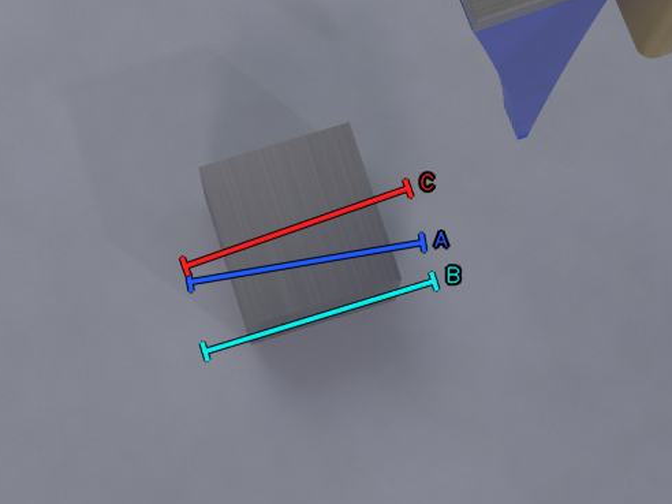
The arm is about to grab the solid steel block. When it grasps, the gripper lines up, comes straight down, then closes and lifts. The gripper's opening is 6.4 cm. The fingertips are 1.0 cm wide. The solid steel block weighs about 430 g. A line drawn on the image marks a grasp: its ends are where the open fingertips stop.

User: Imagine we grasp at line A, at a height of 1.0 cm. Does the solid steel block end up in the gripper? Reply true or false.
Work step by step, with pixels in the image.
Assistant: Open fingertips: [189, 282] and [422, 242]
Way in: clear.
The fingers overlap it by 1.9 cm from their tips.
Width at the pads: 4.2 cm
Once gripped, the pads press on it about 5° from head-on.
Weight: about 430 g
Center of mass: [299, 235], 0.7 cm horizontally from the middle of where it's gripped
The pads can hold that.
Answer: true
